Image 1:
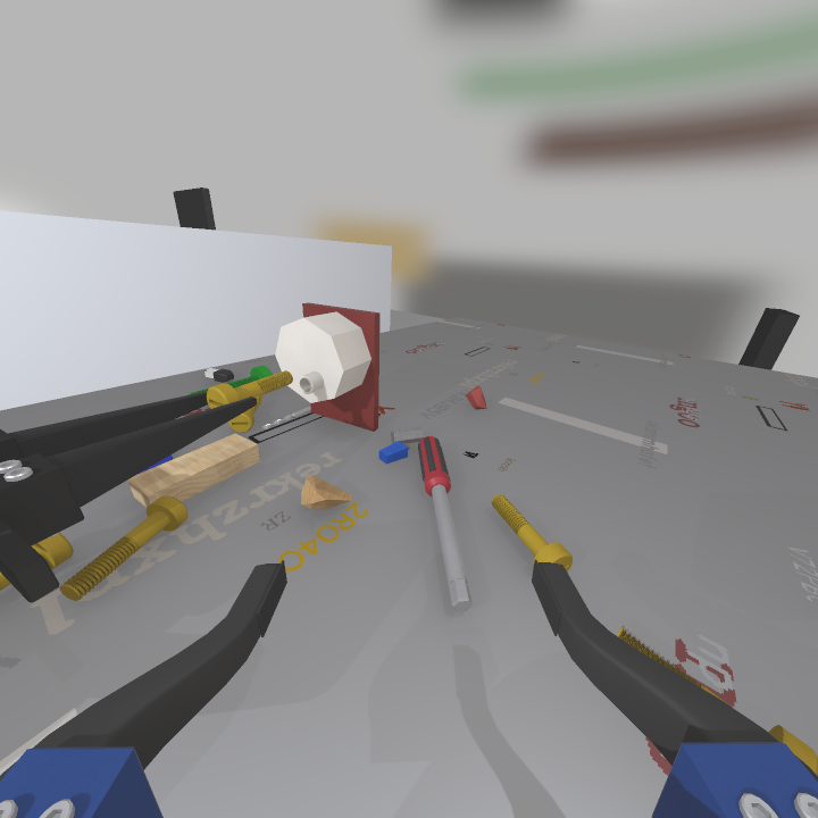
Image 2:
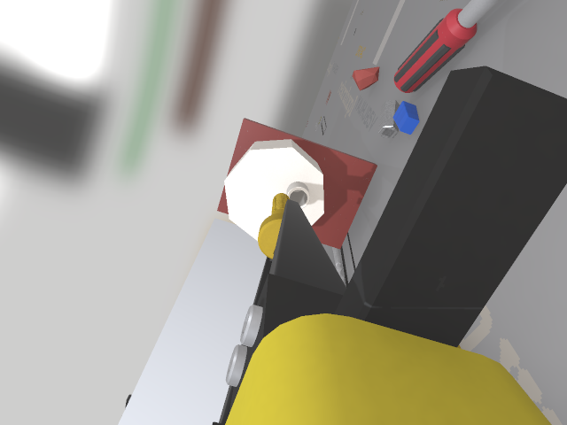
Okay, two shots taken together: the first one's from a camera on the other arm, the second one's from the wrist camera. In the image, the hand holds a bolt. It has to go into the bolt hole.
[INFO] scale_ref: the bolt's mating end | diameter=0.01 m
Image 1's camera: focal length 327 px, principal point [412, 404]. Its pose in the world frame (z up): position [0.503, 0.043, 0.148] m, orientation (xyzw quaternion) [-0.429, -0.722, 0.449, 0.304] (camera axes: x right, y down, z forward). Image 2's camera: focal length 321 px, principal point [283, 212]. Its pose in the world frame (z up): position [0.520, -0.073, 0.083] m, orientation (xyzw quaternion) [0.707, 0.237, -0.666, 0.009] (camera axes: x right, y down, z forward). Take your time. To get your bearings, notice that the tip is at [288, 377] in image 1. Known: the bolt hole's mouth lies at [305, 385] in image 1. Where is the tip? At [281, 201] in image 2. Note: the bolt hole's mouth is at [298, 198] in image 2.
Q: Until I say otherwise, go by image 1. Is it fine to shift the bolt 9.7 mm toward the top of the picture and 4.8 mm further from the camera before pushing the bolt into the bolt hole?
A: Not yet. That move goes the wrong way. Shift the bolt 9.7 mm toward the bottom of the picture and 4.8 mm further from the camera. Then push it straight in.
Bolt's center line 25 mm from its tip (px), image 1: [258, 388]
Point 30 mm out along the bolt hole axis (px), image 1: [273, 398]
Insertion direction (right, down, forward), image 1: [0.45, -0.35, 0.82]
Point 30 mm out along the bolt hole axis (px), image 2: [301, 215]
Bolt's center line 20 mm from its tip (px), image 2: [281, 213]
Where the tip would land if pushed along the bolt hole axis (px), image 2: [281, 193]
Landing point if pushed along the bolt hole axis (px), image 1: [303, 371]
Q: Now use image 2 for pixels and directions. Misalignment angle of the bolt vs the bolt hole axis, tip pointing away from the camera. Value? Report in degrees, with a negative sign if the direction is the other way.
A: 0
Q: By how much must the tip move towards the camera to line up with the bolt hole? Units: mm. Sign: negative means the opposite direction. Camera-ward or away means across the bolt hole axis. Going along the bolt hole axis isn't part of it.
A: -4.0
